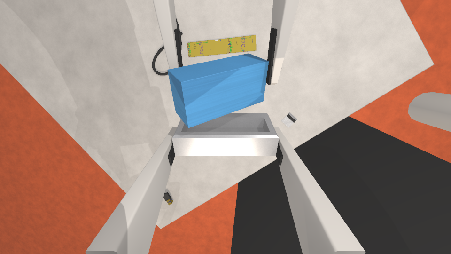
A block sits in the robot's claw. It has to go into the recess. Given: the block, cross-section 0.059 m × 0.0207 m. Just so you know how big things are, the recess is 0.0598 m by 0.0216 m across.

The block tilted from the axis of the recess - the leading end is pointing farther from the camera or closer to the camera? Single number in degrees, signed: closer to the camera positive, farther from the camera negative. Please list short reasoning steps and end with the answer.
If it were straight, the block would be seen about 66° from end-on
It's seen about 59° from end-on
Its rear end leans 66 - 59 = 7° closer to the camera, so its leading end points farther from the camera
Answer: -7

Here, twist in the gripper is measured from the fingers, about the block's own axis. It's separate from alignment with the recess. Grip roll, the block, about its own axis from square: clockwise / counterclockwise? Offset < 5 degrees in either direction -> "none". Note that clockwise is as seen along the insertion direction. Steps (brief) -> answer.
Across its leading end, its midline runs from [181, 119] to [254, 95]
Square in the fingers, that would run from [178, 108] to [262, 104]
So it's rolled about 27° counterclockwise
Answer: counterclockwise

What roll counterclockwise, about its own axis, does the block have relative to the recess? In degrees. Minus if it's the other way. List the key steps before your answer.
Across its leading end, its midline runs from [181, 119] to [254, 95]
Matched to the recess, that would run from [179, 106] to [263, 106]
So it's rolled about 33° counterclockwise
Answer: 33

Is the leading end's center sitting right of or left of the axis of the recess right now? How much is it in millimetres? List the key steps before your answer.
Leading end at [221, 106], recess at [225, 124]
Gap along the axis ≈ 12.9 mm
Pushed straight in, it lands at [221, 122]
Its miss has a component of 3.8 px left
Scale that way ≈ 1.37 px/mm
Offset = 3.8 / 1.37 = 2.8 mm
Answer: left, 2.8 mm

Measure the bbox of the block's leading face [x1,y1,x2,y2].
[175, 90, 263, 128]

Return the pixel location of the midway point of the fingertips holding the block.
[226, 84]

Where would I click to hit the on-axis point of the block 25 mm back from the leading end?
[220, 71]

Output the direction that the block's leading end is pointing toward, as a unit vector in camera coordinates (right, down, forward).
[0.00, 0.79, 0.61]
